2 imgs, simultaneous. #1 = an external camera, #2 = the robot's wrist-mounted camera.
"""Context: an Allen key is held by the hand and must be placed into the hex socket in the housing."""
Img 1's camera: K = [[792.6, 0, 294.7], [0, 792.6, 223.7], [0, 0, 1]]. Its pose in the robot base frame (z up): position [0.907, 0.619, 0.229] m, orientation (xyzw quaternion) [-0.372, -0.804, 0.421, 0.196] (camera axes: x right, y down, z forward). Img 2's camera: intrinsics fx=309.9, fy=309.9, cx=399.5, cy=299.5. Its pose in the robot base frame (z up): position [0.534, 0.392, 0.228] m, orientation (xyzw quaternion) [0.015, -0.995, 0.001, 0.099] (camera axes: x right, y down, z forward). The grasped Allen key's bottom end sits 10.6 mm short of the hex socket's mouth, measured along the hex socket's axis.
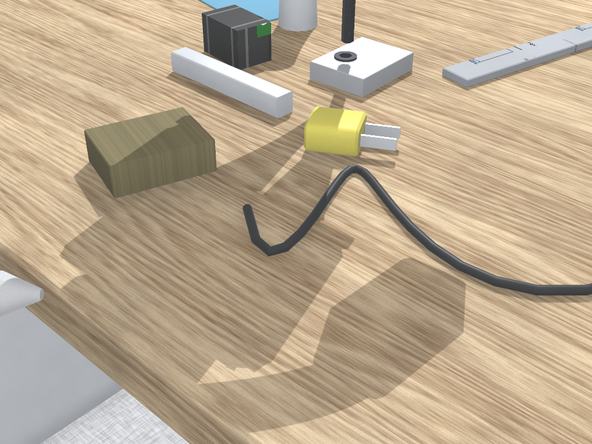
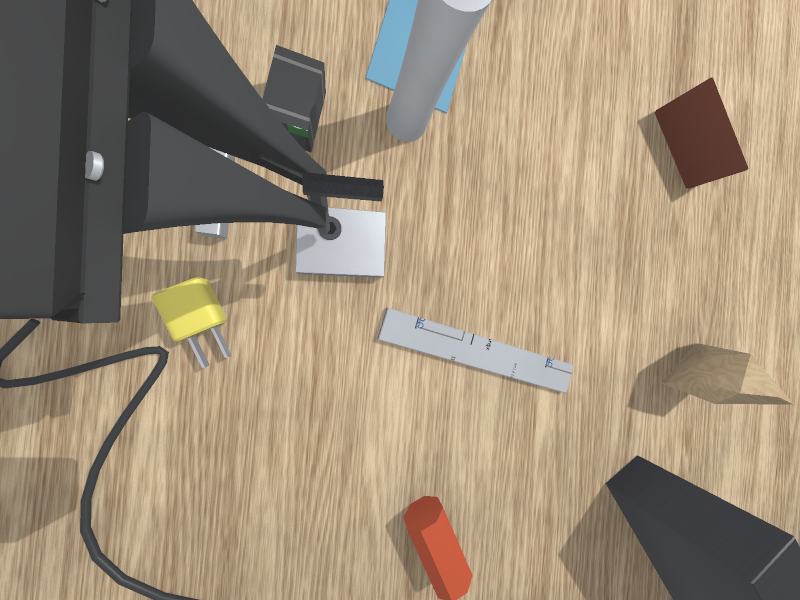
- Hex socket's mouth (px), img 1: (345, 55)
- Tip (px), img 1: (347, 41)
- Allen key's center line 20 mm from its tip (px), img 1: (348, 8)
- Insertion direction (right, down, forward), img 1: [0.00, 0.82, 0.57]
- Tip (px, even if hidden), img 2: (323, 228)
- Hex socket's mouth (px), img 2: (329, 227)
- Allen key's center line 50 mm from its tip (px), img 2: (317, 200)
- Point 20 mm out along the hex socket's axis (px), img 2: (328, 219)
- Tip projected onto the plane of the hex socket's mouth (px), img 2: (324, 232)
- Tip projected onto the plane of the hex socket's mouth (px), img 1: (346, 58)

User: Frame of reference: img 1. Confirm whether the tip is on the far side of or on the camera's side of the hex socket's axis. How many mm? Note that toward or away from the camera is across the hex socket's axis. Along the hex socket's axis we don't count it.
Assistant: Camera's side, 4.3 mm

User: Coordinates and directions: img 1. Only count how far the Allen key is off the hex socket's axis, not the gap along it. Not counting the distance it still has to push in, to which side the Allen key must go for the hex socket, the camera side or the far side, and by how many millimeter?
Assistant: To the far side, 4.3 mm.

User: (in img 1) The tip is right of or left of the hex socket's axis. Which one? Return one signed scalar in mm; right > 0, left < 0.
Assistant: 0.7

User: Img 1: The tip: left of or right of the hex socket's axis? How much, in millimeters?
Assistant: Right, 0.7 mm

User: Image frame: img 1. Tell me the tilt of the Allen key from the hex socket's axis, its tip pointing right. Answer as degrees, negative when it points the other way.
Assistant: 0

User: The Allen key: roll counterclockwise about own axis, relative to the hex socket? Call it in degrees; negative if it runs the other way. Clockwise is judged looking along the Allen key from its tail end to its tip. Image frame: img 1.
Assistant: 0

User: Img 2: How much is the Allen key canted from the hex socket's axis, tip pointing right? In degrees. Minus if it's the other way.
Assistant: 0
